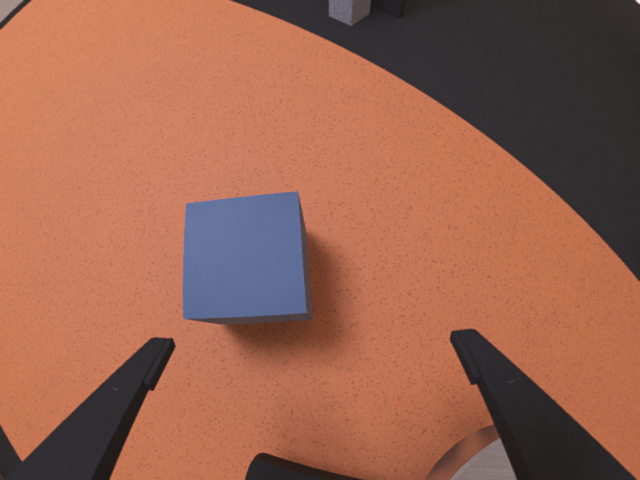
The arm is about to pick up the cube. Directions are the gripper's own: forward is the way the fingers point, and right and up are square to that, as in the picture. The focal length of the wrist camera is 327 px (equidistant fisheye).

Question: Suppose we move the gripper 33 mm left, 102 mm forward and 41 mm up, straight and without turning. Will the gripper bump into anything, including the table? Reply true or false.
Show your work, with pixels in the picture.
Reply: Path of the gripper's tip: [309, 344] to [253, 168]
Height above the table: 113 mm to 61 mm
Nothing is in the way.
Answer: false

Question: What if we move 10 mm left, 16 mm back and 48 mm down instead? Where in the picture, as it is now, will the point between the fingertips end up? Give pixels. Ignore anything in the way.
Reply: [292, 456]

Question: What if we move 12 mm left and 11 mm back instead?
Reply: [271, 367]

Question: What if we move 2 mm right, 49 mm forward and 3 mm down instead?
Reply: [317, 278]

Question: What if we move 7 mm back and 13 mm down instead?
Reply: [311, 383]

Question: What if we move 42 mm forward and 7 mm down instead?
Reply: [312, 294]

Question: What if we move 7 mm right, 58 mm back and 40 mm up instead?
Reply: [333, 410]

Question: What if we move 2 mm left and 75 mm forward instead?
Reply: [309, 250]

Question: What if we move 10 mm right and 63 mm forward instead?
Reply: [333, 259]
